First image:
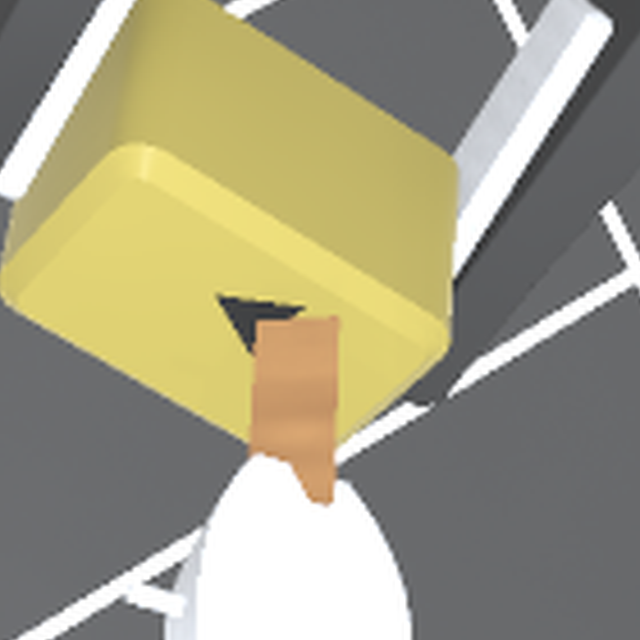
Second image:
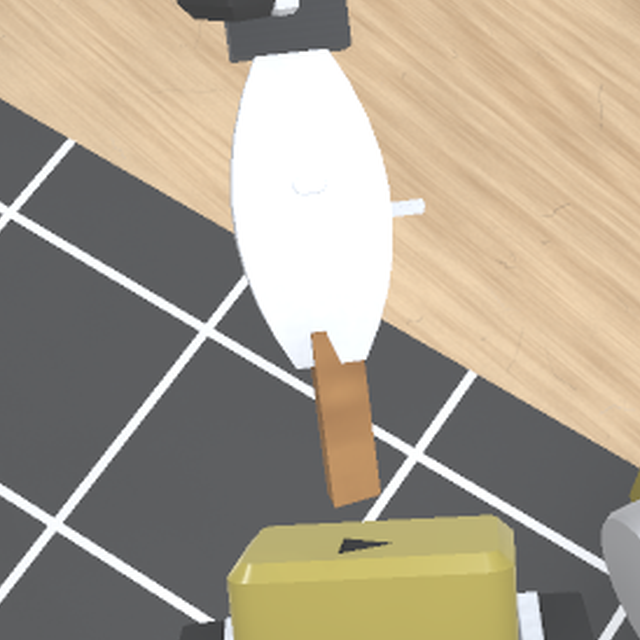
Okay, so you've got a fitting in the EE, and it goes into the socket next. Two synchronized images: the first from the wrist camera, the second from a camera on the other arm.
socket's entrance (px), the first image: (257, 320)
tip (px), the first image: (300, 334)
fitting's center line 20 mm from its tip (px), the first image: (290, 577)
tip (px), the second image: (347, 499)
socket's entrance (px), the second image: (358, 545)
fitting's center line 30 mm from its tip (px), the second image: (303, 154)
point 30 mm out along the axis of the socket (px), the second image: (333, 219)
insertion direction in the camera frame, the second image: [0.07, 0.96, 0.28]
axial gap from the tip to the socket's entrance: 5.6 mm
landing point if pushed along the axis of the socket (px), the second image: (352, 559)
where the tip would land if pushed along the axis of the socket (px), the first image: (307, 273)

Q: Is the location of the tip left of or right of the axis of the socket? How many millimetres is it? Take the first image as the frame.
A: right, 2.9 mm

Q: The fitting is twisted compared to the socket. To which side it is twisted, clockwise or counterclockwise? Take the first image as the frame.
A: Counterclockwise

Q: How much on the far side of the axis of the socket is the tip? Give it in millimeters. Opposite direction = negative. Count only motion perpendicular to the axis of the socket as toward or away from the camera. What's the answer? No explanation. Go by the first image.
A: -4.5

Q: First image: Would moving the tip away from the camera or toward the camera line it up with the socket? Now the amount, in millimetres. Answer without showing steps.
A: away, 4.5 mm

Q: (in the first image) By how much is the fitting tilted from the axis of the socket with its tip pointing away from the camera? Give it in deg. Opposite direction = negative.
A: -1

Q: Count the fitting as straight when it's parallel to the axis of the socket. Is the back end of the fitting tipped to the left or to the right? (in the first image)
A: right

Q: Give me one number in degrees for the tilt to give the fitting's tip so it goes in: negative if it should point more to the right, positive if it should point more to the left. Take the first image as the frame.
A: -3°
